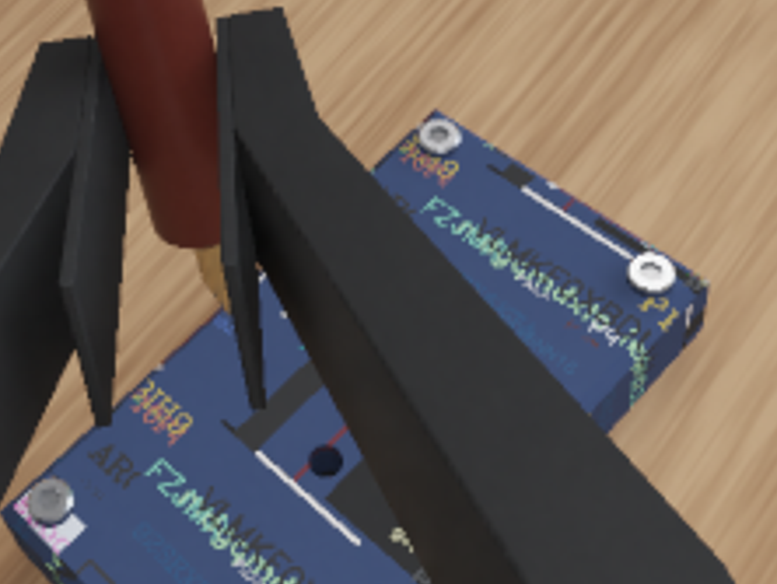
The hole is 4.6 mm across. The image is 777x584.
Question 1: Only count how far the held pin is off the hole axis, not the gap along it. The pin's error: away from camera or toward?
Toward the camera.

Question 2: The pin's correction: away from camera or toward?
Away from the camera.

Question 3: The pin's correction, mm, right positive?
7 mm

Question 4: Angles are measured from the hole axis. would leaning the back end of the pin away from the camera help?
no
